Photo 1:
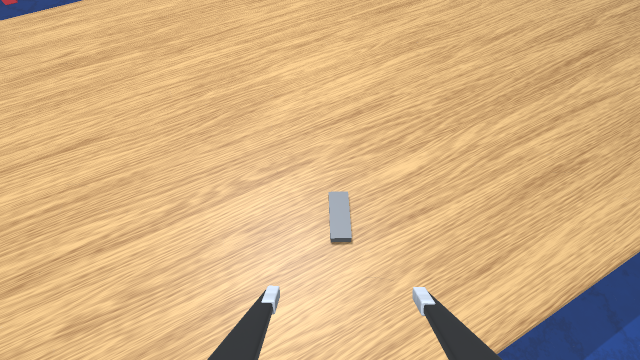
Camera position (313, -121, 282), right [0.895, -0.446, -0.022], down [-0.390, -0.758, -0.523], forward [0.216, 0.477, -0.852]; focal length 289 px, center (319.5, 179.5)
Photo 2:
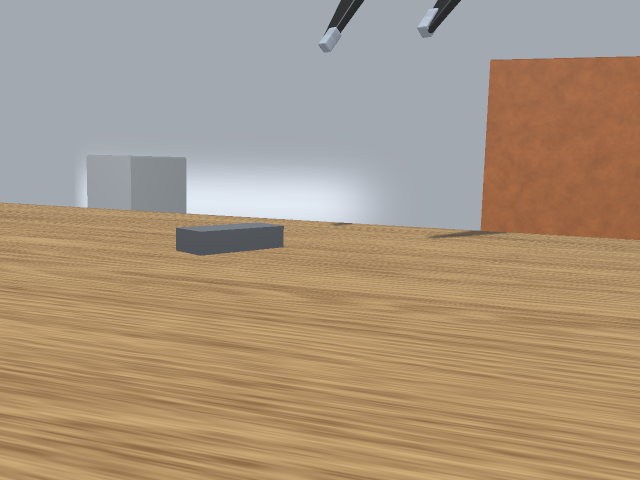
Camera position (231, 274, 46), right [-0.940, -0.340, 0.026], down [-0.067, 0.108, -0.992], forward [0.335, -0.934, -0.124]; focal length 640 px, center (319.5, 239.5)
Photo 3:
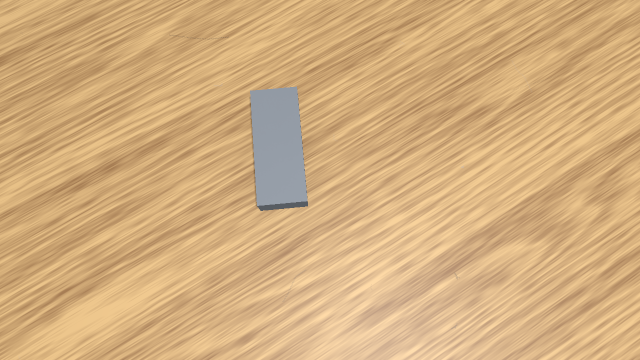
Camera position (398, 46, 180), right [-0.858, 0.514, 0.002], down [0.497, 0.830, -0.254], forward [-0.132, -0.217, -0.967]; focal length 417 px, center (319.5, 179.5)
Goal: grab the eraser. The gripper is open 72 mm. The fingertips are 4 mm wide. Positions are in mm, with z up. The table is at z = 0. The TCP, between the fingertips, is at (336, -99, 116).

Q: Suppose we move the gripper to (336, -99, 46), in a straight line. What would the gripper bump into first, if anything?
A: Nothing

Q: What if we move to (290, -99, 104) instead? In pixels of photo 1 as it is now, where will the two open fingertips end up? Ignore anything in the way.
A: (205, 335) and (336, 337)

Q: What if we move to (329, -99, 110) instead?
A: (269, 300) and (398, 301)
